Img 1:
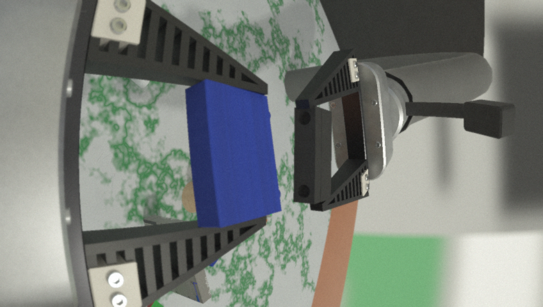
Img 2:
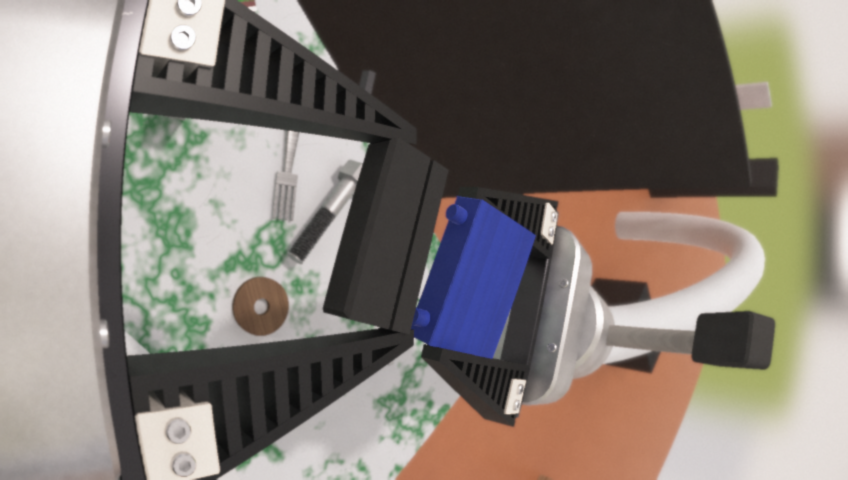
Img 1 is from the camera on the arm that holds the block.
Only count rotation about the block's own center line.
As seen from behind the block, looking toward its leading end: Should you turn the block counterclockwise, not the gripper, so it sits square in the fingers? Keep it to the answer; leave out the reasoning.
no
